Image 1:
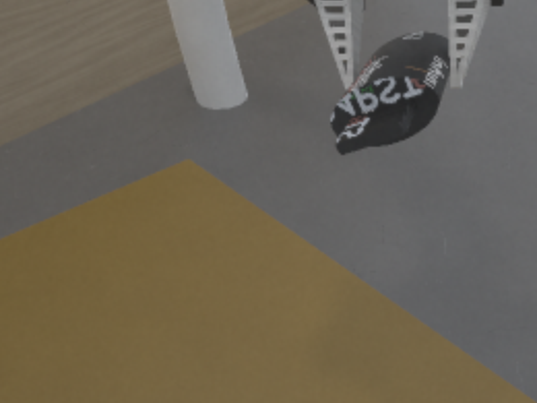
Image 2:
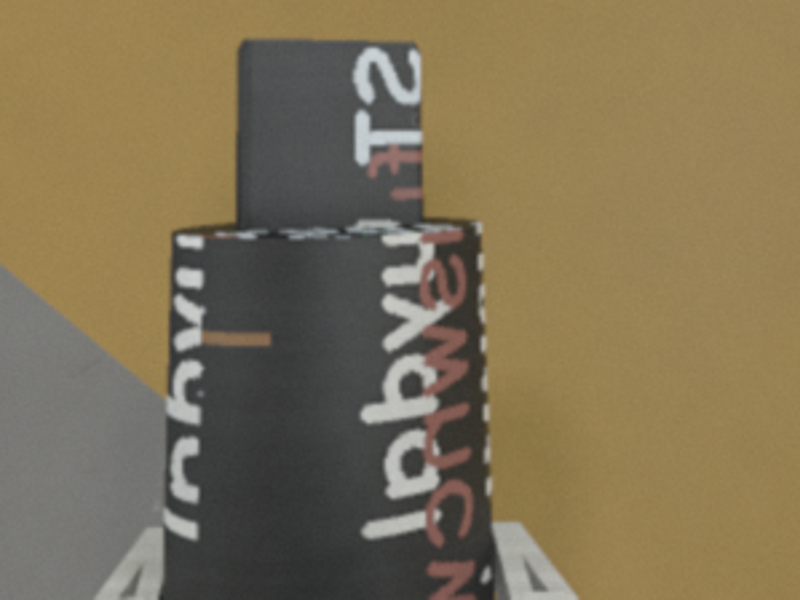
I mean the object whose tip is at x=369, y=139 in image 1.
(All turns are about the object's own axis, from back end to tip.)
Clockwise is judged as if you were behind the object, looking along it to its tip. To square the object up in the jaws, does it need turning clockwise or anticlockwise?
Anticlockwise
